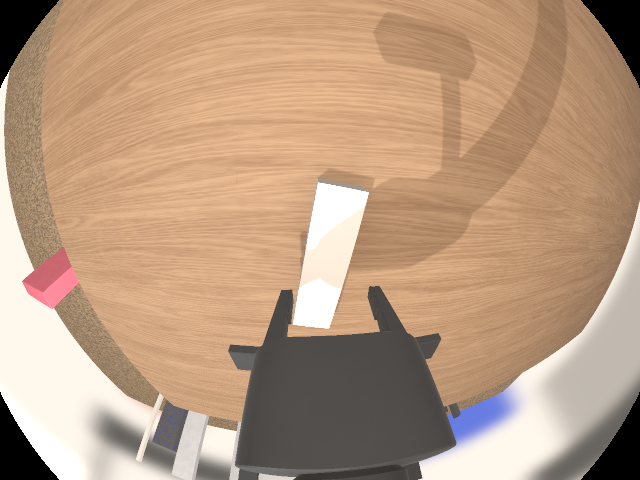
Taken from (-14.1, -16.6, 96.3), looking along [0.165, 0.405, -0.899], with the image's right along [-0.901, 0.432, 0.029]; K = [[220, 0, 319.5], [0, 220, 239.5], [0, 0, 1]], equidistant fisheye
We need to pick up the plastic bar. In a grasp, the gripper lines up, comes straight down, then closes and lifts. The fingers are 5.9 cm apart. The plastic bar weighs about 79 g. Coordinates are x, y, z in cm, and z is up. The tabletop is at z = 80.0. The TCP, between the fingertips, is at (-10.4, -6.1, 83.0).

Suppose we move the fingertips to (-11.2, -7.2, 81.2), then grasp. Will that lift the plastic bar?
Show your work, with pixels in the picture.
Open fingertips: (296, 267) and (367, 265)
Their height above the table: 1.2 cm
Way in: clear.
The fingers overlap it by 0.7 cm from their tips.
Width at the pads: 3.7 cm
Once gripped, the pads press on it about 10° from head-on.
Weight: about 79 g
Center of mass: (324, 264), 0.1 cm horizontally from the middle of where it's gripped
The pads can hold that.
Answer: Yes.
